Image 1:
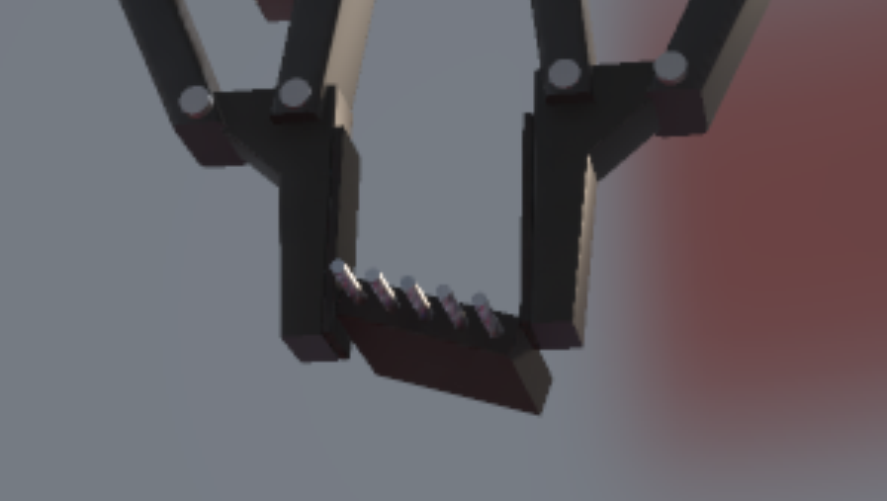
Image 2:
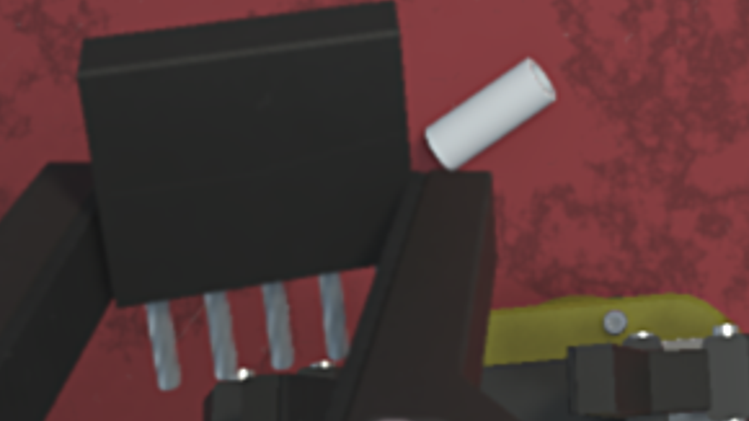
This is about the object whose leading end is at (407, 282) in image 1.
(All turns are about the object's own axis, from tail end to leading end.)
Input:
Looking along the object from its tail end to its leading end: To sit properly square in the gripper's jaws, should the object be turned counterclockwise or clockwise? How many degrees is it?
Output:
17.3° clockwise

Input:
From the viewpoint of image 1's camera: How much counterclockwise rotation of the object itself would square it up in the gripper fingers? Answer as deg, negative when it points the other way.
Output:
17.3

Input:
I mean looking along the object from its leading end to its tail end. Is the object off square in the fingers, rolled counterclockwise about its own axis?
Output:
no

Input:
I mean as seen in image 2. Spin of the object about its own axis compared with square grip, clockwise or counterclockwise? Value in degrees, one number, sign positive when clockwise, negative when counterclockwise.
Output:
-17.3
